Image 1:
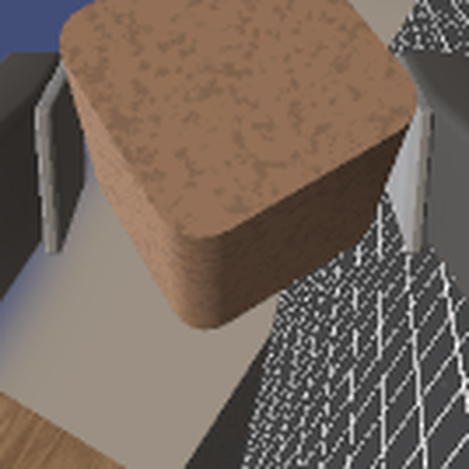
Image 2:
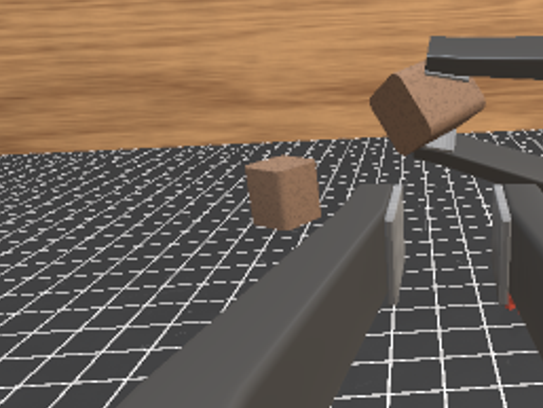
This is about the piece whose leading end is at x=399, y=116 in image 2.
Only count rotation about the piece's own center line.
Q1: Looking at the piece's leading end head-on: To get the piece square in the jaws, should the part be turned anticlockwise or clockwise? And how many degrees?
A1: Anticlockwise, 32°

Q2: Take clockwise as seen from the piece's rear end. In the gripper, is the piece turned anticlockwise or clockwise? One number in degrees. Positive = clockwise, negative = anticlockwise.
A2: -32

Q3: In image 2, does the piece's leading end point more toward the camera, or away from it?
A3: Toward

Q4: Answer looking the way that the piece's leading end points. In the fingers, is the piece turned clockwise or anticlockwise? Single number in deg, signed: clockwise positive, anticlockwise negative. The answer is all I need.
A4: -32

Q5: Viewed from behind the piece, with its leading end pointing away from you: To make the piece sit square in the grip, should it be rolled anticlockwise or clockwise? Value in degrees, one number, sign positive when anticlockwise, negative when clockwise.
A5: -32
